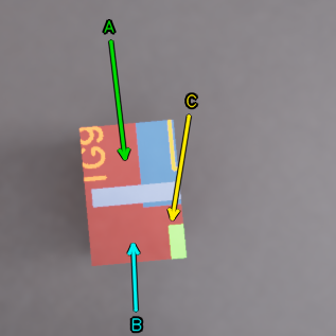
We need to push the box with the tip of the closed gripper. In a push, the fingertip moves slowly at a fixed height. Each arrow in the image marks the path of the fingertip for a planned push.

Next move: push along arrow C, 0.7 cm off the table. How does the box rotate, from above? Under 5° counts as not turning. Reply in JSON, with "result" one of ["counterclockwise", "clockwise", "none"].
{"result": "clockwise"}
